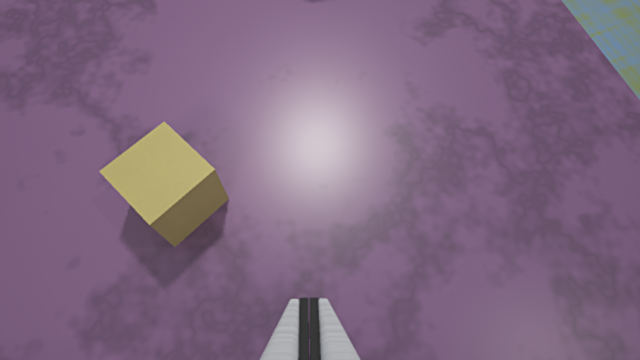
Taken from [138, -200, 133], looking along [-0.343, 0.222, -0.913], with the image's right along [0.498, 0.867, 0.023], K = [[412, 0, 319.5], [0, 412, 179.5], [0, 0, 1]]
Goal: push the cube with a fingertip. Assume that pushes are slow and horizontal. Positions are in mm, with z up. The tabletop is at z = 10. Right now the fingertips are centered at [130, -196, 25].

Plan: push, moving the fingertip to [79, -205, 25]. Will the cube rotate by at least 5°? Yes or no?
Yes

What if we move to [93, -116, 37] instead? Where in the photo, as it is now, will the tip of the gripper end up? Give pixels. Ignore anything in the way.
[483, 63]

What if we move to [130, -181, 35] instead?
[366, 286]
